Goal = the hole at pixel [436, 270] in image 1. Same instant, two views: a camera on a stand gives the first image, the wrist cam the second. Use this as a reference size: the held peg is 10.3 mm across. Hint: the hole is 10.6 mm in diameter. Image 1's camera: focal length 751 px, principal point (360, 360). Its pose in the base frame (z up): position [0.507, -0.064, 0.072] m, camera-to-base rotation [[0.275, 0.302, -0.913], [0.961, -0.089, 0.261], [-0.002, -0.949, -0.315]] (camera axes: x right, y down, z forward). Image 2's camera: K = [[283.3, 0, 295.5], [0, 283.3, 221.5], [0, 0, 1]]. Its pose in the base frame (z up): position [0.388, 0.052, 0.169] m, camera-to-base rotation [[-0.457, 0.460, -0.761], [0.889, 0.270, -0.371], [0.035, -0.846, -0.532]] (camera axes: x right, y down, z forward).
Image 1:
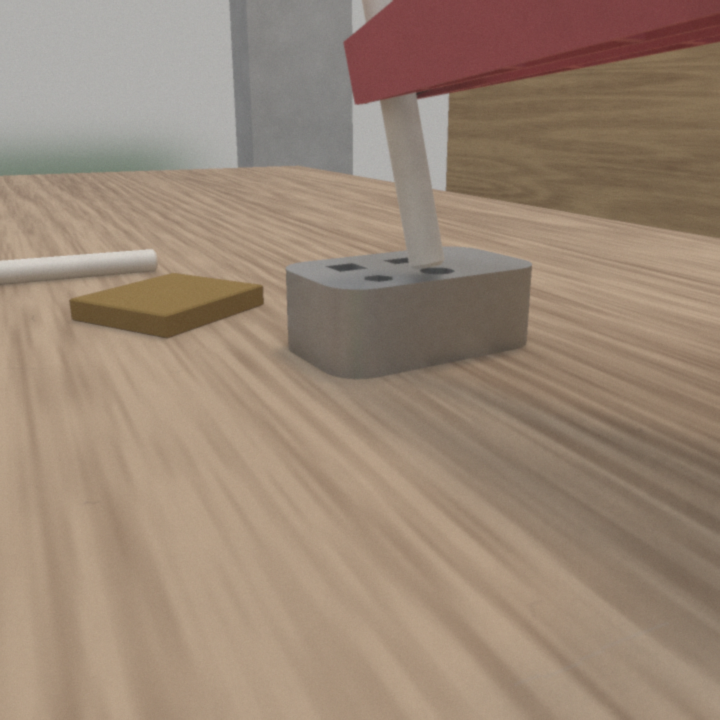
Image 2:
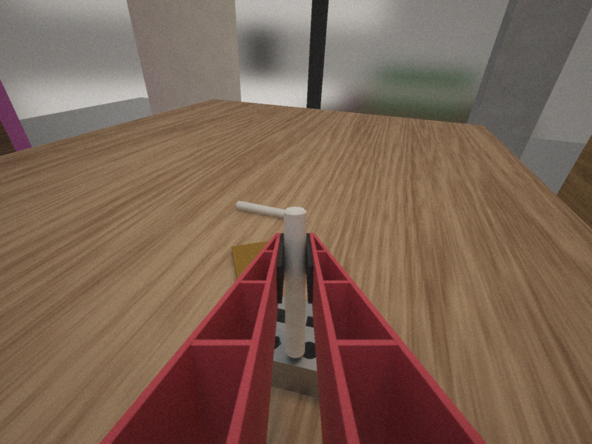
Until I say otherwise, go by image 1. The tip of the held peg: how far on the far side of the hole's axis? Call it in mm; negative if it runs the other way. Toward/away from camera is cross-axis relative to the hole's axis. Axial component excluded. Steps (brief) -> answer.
Image 1: tip at (427, 266), hole at (436, 270)
Image 2: tip at (295, 352), hole at (309, 350)
Let g be the gap along the axis, d the offset away from image 1's camera, and s the offset to the right in image 1
s ≈ -2.7 mm
In image 1 it looks 1.1 mm out along the axis: 0.98 g + 0.2 d = 1.1
In image 2 it looks -7.4 mm across the axis (right is positive): 0.66 d + 0.75 s = -7.4
Solving: g = 2.8 mm, d = -8.1 mm
=> -8.1
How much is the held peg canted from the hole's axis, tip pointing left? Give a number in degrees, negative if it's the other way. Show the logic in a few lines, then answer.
Tip at (427, 266)
50 mm back along its center line: (396, 90)
If it were straight, that would be at (432, 83)
The difference has a component of 36.5 px left
At about 3.64 px/mm, that's 36.5 / 3.64 = 10.0 mm
Its rear end leans asin(10.0 / 50) = 12° that way, so its tip points right
=> -12
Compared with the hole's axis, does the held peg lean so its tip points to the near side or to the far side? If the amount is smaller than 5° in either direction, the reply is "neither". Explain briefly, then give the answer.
If it were straight, the held peg would be seen about 79° from end-on
It's seen about 87° from end-on
Its rear end leans 87 - 79 = 8° to the far side, so its tip points to the near side
=> Near side
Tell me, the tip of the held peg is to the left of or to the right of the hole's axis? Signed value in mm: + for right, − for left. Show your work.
Tip at (427, 266), hole at (436, 270)
Gap along the axis ≈ 2.8 mm
Pushed straight in, it lands at (427, 276)
Its miss has a component of 9.3 px left
Scale that way ≈ 3.38 px/mm
Offset = 9.3 / 3.38 = 2.8 mm
=> -2.8
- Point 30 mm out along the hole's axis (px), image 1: (440, 168)
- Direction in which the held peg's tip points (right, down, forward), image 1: [0.19, 0.97, 0.16]
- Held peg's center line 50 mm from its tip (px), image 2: (295, 268)
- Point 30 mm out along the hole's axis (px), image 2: (313, 313)
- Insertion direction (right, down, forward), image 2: [-0.04, 0.85, 0.53]
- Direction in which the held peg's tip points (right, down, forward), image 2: [0.00, 0.95, 0.32]
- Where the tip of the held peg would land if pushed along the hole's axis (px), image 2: (295, 355)
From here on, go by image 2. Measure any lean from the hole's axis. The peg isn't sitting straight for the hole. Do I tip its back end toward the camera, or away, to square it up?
Toward
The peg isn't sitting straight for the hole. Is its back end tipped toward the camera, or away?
Away
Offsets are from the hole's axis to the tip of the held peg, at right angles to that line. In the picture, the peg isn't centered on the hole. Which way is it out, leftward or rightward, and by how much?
Leftward, 7.6 mm
